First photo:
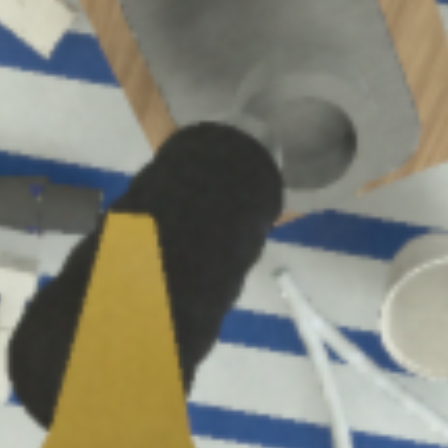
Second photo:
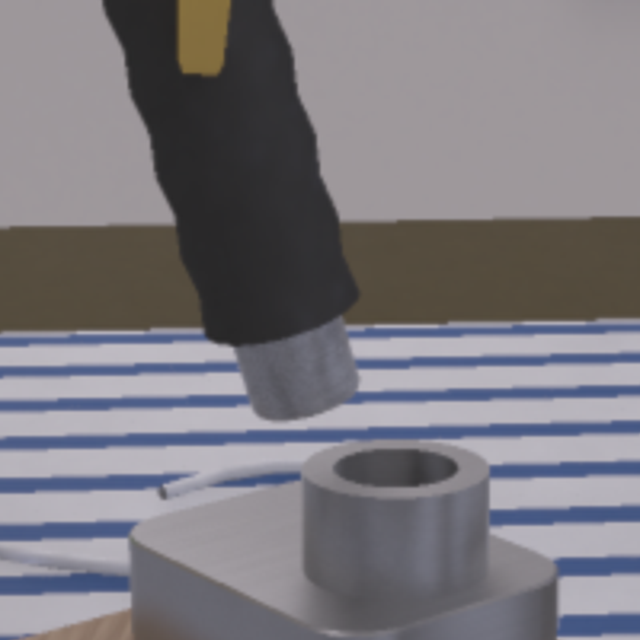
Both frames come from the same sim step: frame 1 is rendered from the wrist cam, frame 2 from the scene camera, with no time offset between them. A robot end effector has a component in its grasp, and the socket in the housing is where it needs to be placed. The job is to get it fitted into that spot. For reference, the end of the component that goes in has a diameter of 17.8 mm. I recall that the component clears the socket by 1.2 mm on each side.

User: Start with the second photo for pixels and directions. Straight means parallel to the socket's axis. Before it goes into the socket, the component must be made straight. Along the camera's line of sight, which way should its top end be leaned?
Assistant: Away from the camera

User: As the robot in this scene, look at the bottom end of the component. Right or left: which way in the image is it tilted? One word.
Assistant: right

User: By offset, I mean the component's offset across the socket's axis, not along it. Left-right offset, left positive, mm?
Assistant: 14.1 mm
